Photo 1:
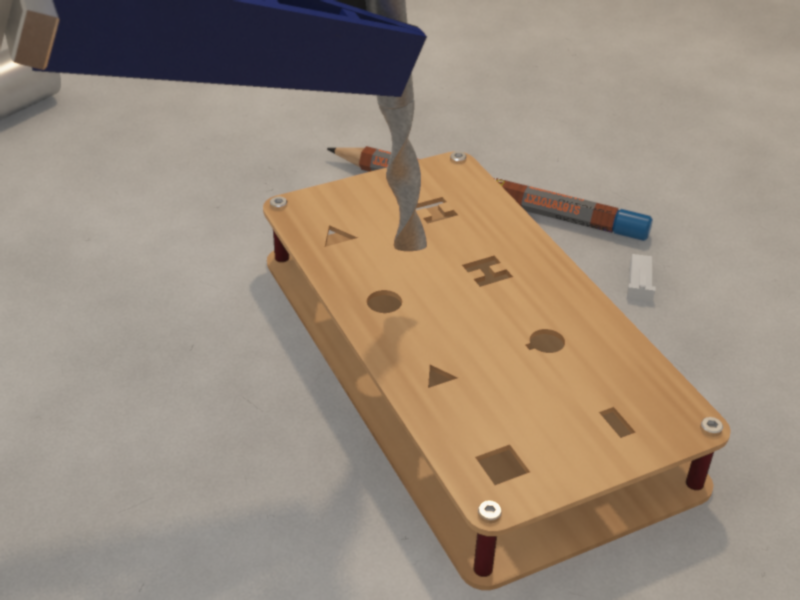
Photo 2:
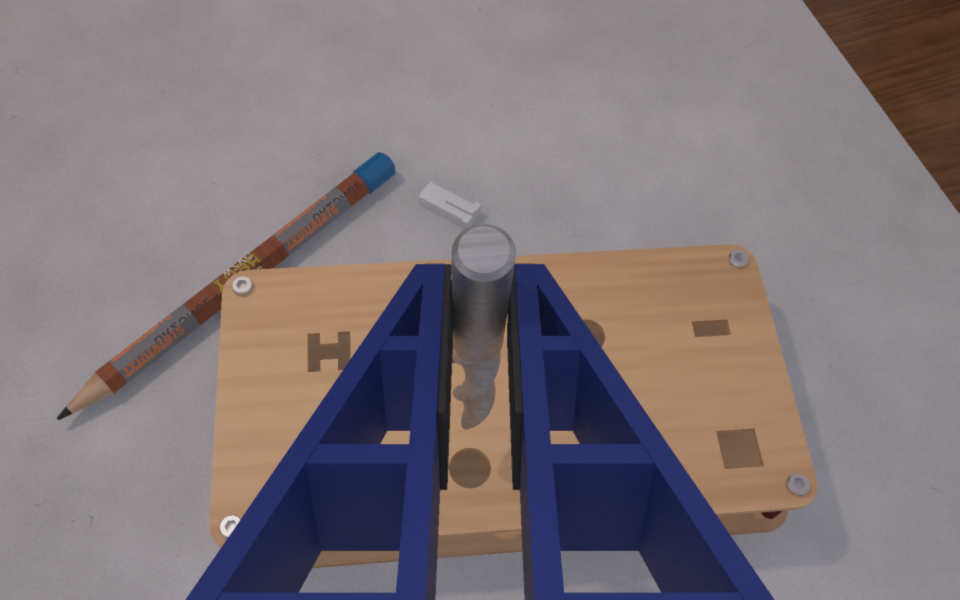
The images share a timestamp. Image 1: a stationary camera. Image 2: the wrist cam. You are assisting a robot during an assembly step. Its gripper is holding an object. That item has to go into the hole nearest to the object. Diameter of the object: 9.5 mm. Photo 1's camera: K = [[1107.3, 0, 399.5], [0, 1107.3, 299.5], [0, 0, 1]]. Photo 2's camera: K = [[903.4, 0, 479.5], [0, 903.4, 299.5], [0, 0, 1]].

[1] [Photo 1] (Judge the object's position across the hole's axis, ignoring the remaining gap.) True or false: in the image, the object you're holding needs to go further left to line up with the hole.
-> True

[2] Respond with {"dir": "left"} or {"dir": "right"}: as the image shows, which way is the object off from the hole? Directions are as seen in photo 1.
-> {"dir": "right"}

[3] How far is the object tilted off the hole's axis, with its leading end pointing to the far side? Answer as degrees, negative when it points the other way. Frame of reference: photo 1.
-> 1.5

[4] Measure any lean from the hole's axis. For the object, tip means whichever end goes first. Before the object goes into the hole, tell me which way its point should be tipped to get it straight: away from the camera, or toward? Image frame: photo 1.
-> Toward

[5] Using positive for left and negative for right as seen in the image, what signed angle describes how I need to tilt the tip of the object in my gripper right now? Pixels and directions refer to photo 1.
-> 6.1°

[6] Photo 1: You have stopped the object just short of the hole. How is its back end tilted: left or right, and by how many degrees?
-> Left, 6.1°

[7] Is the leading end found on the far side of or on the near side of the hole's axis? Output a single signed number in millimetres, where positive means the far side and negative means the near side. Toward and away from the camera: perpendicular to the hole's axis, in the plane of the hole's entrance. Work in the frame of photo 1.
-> 2.8

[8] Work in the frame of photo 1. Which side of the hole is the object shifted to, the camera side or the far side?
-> The far side, 2.8 mm.
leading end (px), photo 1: (410, 246)
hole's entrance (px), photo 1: (384, 301)
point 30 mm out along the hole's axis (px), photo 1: (385, 218)
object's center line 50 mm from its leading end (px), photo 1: (395, 93)
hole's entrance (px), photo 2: (469, 467)
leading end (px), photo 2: (472, 411)
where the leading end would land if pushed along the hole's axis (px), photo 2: (470, 438)
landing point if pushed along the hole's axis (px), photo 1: (408, 295)
